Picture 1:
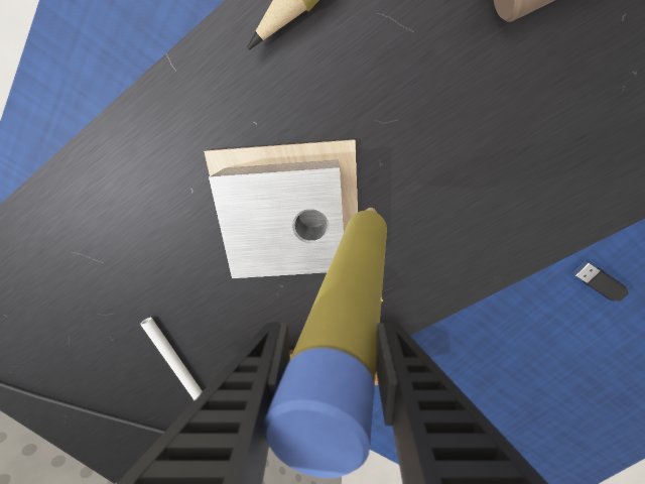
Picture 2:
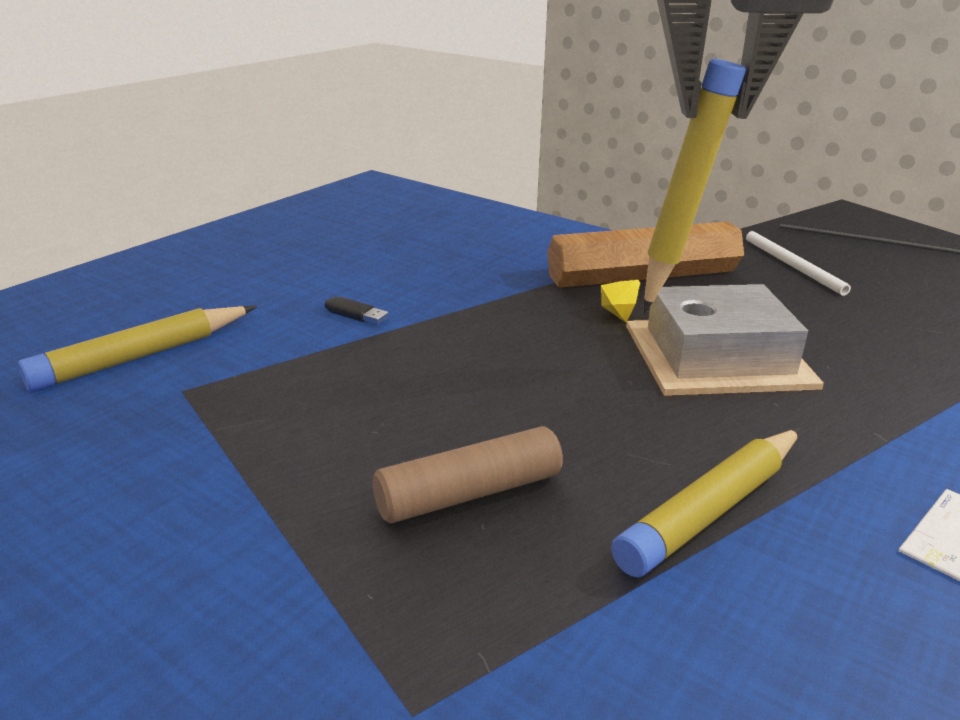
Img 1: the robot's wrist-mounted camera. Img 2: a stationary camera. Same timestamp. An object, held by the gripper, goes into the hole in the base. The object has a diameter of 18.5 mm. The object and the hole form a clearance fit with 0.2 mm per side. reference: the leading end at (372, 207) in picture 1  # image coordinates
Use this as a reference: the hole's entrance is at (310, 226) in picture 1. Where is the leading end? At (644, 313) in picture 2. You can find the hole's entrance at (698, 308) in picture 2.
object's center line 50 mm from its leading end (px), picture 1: (364, 240)
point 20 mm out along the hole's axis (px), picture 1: (308, 239)
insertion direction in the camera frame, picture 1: [0.00, -0.41, 0.91]
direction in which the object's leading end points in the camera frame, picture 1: [0.18, -0.40, 0.90]
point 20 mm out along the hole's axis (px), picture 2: (703, 277)
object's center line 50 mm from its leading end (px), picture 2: (671, 233)
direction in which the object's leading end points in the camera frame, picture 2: [-0.20, 0.85, 0.49]
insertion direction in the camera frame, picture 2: [-0.01, 0.87, 0.49]
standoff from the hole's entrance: 2.5 mm
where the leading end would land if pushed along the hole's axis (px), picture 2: (644, 317)
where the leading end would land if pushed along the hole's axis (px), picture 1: (371, 206)
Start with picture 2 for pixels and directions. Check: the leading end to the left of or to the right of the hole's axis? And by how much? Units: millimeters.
left, 30.2 mm
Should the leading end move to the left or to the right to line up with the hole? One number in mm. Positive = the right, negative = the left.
+30.2
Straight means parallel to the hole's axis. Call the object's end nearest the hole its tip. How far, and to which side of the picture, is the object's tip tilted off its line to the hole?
10.1° to the left
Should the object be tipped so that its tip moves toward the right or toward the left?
Its tip should move toward the right.
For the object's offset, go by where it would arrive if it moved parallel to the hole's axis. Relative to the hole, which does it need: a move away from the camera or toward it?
away
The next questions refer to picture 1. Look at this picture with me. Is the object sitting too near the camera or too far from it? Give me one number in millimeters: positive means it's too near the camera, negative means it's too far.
+9.3 mm
